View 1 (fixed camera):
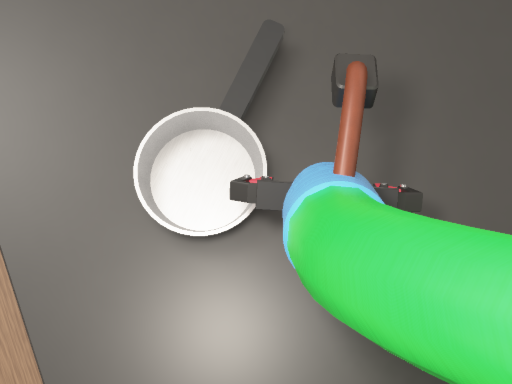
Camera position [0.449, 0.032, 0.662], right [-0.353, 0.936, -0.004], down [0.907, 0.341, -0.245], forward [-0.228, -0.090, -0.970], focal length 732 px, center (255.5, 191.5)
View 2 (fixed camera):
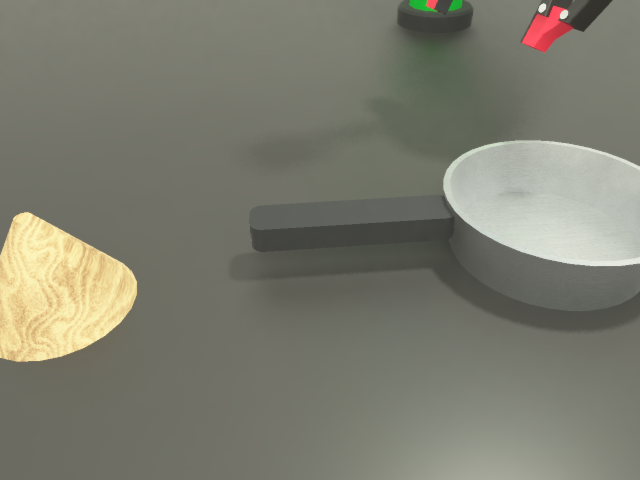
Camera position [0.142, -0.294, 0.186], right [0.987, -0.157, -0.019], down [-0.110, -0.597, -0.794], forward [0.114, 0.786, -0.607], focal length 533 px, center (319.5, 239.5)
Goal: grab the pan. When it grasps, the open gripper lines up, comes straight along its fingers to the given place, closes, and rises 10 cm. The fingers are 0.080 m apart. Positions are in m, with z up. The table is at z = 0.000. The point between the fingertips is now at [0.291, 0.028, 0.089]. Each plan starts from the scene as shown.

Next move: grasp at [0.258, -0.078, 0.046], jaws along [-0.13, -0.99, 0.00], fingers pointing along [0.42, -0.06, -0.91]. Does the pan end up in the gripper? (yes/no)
no

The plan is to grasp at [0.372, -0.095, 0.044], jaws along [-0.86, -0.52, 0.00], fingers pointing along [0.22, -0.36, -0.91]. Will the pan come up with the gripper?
No.

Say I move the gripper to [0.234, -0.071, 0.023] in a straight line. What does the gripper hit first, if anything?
The pan

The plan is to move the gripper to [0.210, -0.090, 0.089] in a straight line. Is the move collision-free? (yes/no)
yes
